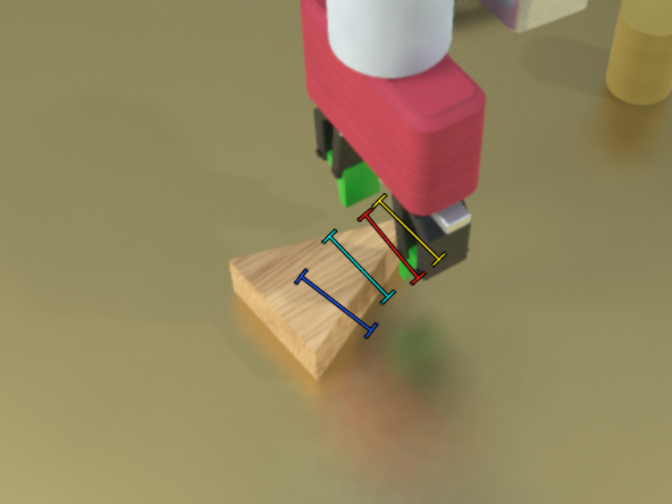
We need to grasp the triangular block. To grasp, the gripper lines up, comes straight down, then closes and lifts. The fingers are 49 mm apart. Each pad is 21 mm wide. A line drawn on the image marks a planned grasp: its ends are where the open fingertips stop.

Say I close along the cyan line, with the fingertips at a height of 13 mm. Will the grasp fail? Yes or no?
No
